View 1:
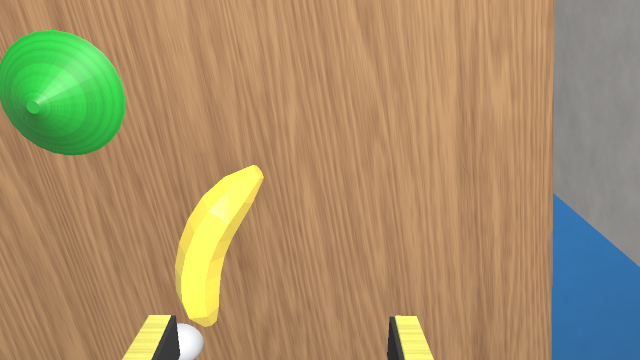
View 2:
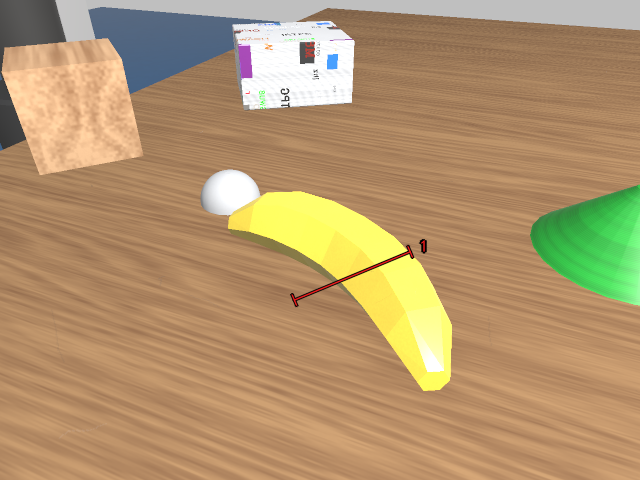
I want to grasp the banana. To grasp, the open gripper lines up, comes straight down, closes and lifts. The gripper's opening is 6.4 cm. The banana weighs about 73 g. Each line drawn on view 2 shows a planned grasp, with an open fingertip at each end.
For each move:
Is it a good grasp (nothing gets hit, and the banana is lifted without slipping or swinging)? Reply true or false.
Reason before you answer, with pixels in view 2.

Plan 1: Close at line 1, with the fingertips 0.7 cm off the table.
Open fingertips: (294, 300) and (410, 251)
Way in: clear.
The fingers overlap it by 2.2 cm from their tips.
Width at the pads: 3.4 cm
Once gripped, the pads press on it head-on.
Weight: about 73 g
Center of mass: (341, 256), 0.6 cm horizontally from the middle of where it's gripped
The pads can hold that.
Answer: true
